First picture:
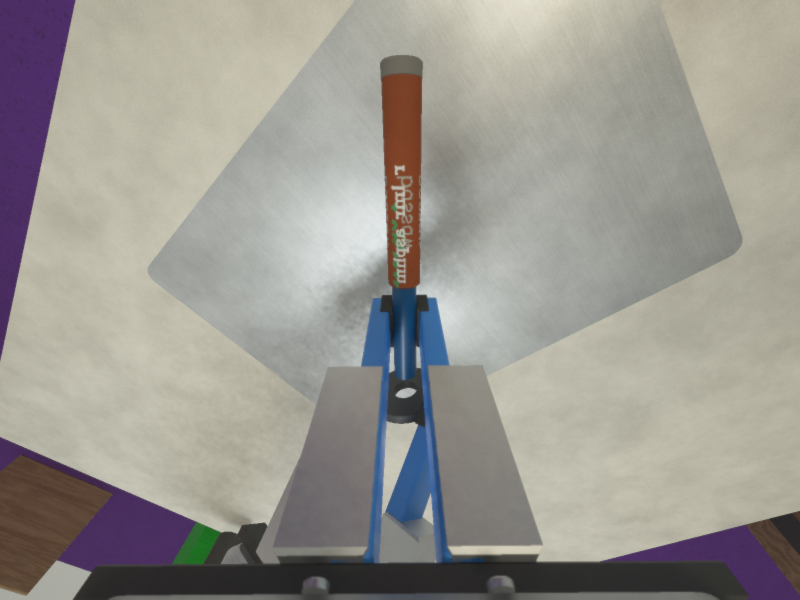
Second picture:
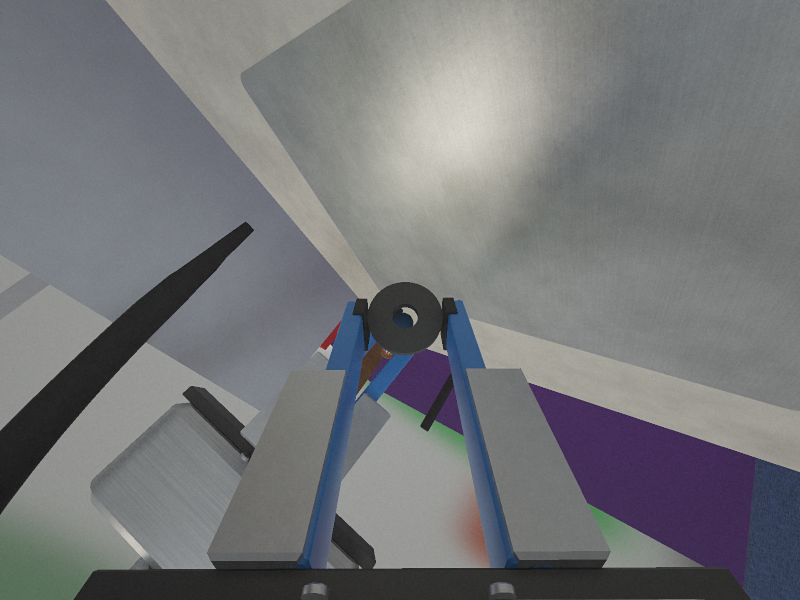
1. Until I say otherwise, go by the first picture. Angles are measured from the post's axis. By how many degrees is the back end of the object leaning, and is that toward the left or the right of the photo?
9°, toward the right.

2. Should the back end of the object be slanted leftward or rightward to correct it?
It should be slanted leftward.
